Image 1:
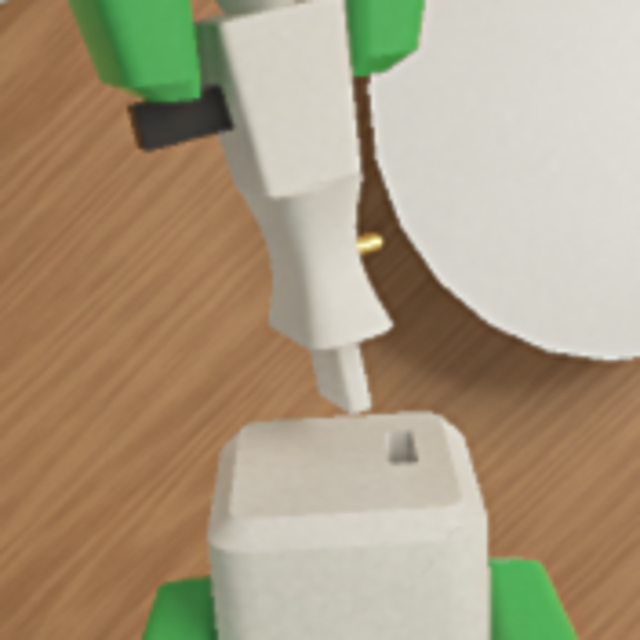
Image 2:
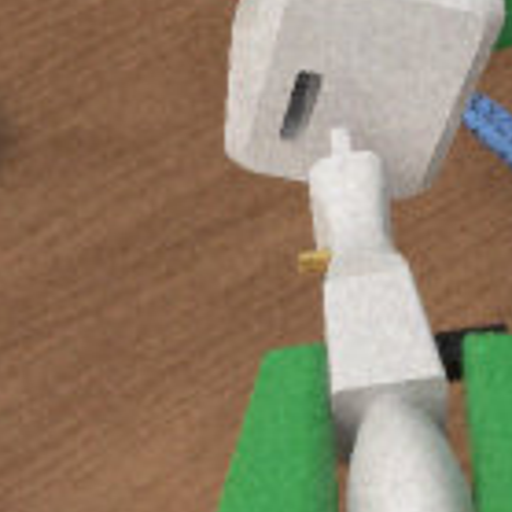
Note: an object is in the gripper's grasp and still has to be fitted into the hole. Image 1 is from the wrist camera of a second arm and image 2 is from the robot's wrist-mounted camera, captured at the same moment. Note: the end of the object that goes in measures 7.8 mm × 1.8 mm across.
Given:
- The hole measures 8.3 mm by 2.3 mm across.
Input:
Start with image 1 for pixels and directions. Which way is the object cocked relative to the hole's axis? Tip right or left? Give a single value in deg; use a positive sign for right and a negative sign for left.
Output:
9
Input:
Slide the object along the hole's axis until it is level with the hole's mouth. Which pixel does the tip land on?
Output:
(347, 444)
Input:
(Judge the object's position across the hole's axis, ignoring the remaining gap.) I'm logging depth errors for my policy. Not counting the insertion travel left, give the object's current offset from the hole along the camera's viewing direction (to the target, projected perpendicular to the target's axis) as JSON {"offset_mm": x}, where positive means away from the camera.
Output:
{"offset_mm": 1}
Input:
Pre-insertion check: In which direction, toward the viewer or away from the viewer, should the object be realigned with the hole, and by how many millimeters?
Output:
Toward the viewer, 1 mm
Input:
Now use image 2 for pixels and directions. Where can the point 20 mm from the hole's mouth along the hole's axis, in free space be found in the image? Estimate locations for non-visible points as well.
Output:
(294, 284)
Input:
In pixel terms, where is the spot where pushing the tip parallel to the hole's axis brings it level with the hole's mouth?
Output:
(342, 129)
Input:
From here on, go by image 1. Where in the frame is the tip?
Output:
(345, 400)
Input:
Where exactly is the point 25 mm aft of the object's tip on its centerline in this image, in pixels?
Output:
(268, 54)
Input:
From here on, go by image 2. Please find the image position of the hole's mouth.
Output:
(300, 107)
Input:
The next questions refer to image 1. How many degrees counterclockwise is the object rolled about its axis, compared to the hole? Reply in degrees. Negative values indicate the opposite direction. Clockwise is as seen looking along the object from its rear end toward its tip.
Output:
18
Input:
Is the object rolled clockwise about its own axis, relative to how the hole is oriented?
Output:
no
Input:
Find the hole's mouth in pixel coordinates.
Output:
(400, 447)
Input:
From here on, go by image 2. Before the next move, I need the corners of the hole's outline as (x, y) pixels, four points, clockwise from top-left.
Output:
(298, 69), (324, 74), (302, 143), (277, 138)
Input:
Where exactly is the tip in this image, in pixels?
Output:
(341, 157)
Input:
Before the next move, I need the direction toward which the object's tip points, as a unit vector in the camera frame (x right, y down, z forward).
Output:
[-0.16, -0.85, 0.50]
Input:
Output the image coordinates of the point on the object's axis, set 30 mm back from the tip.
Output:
(395, 445)
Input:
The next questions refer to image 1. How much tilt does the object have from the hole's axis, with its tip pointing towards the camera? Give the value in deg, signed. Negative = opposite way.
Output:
-1
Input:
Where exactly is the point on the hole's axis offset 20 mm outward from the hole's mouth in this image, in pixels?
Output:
(388, 175)
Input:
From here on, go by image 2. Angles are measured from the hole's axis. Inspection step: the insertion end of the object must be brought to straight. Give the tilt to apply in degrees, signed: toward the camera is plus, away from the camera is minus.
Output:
-2°
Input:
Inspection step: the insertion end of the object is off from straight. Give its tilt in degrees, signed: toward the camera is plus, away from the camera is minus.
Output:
2°
